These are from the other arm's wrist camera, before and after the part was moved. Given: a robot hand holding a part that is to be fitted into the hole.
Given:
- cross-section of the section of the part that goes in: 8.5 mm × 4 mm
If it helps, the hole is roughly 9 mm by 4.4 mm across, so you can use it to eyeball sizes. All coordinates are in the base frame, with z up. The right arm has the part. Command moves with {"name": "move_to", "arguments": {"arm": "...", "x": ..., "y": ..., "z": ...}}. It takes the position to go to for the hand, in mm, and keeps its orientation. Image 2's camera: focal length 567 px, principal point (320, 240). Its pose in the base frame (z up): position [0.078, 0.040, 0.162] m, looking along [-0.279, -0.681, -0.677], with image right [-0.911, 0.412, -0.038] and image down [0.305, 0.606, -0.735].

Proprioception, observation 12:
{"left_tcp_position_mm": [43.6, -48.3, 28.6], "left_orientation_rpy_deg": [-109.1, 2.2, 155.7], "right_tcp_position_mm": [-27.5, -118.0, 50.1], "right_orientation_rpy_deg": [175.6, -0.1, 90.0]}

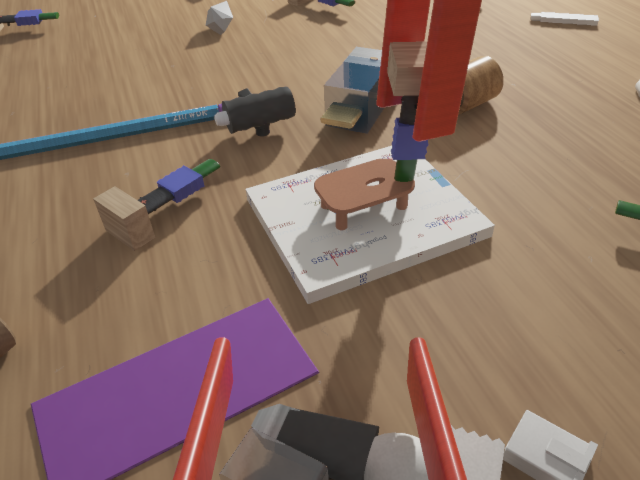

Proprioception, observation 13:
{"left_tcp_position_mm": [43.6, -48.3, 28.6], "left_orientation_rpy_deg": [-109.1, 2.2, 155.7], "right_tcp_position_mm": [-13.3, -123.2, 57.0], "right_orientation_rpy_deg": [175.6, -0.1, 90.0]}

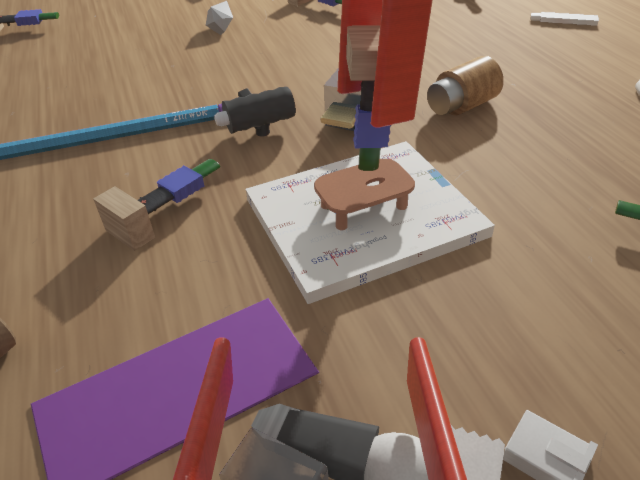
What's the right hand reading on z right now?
57.0 mm
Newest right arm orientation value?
[175.6, -0.1, 90.0]
